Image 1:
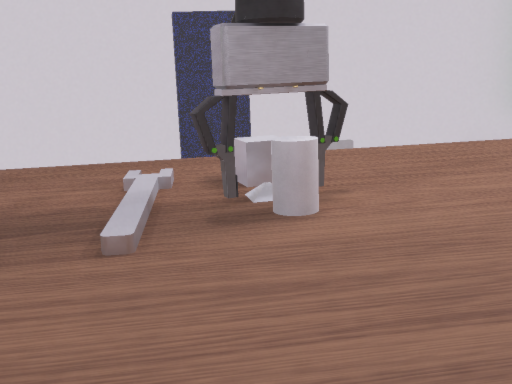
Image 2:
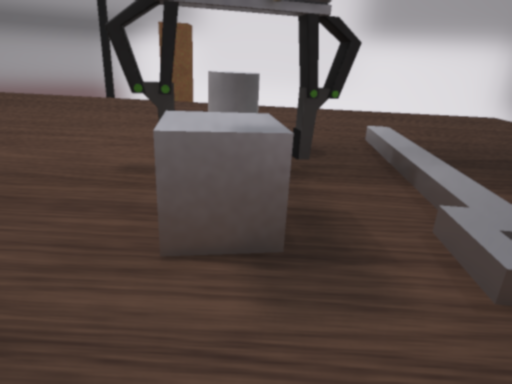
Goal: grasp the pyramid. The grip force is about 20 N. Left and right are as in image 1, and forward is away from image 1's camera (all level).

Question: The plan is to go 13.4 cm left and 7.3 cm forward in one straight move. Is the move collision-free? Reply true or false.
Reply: false
